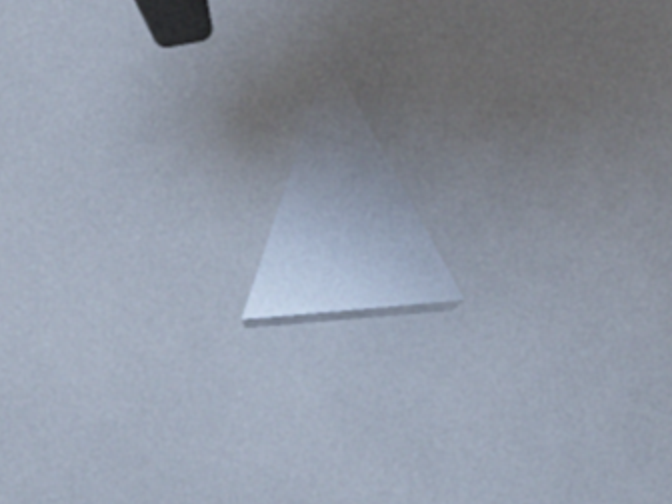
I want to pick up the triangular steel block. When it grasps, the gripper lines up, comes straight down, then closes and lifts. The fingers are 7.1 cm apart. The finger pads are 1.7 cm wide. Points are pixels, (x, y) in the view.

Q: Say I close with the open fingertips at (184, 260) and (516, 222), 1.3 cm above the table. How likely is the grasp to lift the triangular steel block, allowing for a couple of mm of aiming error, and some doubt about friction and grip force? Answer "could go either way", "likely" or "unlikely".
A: could go either way
